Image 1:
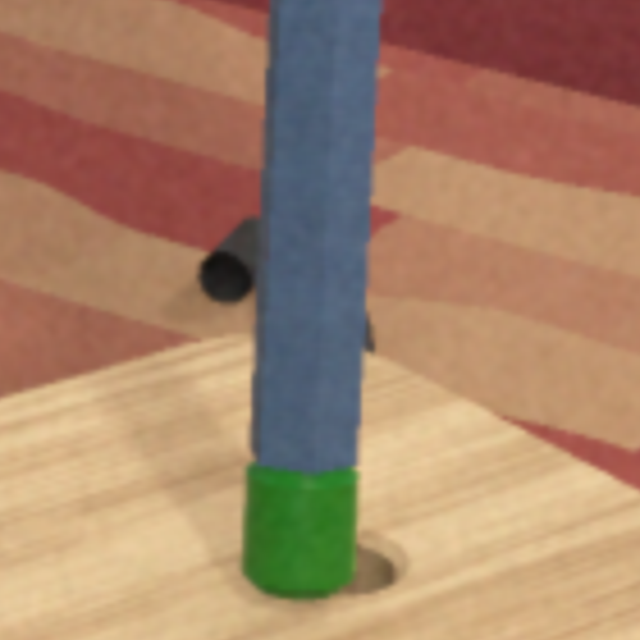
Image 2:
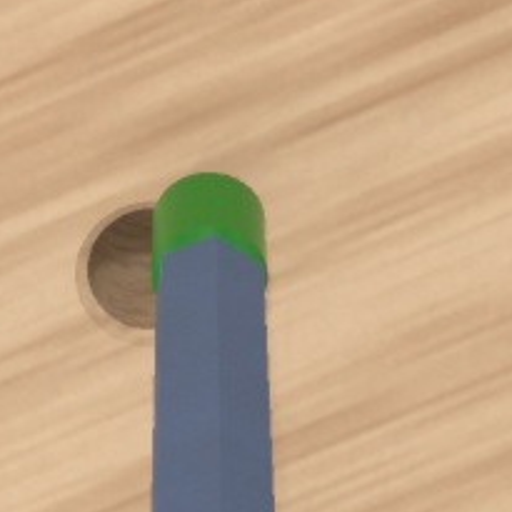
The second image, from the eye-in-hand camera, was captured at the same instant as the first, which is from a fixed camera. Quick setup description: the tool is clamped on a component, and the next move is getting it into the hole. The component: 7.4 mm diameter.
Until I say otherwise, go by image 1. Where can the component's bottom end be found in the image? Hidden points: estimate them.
(297, 587)

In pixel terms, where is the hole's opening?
(331, 559)

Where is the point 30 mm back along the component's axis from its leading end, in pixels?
(318, 133)

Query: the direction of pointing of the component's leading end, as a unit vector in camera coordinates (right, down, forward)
[-0.04, 0.99, 0.16]

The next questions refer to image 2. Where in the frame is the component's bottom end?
(209, 213)

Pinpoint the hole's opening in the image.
(152, 274)

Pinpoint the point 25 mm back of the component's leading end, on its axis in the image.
(211, 438)

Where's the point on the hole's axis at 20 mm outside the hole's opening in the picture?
(162, 406)

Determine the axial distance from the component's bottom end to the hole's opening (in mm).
1 mm

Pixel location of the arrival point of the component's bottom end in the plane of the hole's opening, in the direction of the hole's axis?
(208, 210)

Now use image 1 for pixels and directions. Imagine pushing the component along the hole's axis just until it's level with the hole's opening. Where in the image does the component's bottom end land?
(296, 595)

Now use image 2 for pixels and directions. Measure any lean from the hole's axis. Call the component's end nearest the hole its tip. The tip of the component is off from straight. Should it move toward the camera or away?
away

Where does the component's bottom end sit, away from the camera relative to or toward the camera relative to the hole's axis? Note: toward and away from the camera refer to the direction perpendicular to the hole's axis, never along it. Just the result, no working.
toward

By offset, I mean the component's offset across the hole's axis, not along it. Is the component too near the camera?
Yes

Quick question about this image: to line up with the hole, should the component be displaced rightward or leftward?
It should be displaced leftward.

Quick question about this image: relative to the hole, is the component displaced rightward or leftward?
It's displaced rightward.

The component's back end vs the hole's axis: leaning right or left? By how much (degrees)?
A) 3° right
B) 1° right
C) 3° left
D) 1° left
C

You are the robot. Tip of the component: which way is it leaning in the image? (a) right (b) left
a

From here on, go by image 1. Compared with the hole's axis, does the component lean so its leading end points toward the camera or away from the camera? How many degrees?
toward, 10°

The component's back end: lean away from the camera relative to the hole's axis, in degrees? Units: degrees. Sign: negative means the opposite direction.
10
